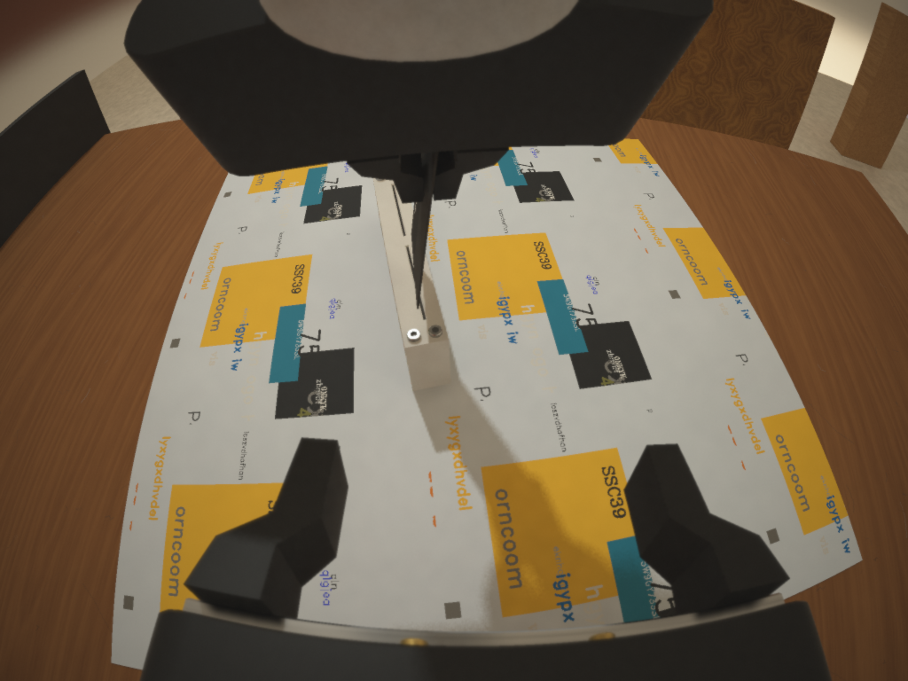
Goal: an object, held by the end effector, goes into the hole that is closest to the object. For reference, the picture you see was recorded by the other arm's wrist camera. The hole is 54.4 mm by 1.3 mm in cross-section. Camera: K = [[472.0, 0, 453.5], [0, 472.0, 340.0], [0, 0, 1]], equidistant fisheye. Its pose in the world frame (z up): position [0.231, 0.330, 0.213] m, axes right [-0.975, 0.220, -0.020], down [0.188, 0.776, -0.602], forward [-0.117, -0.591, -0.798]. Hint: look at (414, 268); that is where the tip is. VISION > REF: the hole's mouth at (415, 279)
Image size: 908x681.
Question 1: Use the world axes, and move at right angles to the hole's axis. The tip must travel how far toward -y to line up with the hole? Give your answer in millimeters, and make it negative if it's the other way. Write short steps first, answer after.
Move to the right ≈ -0.3 mm, along [-1.00, 0.09, 0.00]
Move further from the camera ≈ 7.0 mm, along [-0.09, -1.00, 0.00]
y: -0.3 × 0.09 + 7.0 × -1.0 = -7.0 mm
So: 7.0
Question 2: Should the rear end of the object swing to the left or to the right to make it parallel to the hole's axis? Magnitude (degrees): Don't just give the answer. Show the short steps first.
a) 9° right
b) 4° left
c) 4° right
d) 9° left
Tip at (414, 268)
50 mm back along its center line: (424, 180)
If it were straight, that would be at (405, 183)
The difference has a component of 19.0 px to the right
At about 2.41 px/mm, that's 19.0 / 2.41 = 7.9 mm
Its rear end leans asin(7.9 / 50) = 9° that way, so its tip points to the left
So: d
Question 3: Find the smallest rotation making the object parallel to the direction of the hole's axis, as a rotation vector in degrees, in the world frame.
[0, 9, 0]
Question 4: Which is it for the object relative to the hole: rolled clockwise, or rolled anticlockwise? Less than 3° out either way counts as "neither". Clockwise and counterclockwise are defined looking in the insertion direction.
Clockwise
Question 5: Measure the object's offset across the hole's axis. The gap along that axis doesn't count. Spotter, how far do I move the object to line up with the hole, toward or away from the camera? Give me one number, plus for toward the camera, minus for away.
-7.0 mm
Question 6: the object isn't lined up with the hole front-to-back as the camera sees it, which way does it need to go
back, away from the camera
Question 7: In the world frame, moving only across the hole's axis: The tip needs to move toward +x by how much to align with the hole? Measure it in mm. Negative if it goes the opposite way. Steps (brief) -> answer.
Move to the right ≈ -0.3 mm, along [-1.00, 0.09, 0.00]
Move further from the camera ≈ 7.0 mm, along [-0.09, -1.00, 0.00]
x: -0.3 × -1.0 + 7.0 × -0.09 = -0.3 mm
So: -0.3
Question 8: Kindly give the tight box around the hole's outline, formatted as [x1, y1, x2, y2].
[406, 247, 425, 317]
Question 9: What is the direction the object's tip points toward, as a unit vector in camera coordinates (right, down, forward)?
[-0.13, 0.63, 0.77]
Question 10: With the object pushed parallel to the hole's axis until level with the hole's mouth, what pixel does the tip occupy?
(416, 289)
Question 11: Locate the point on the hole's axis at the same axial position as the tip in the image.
(412, 259)
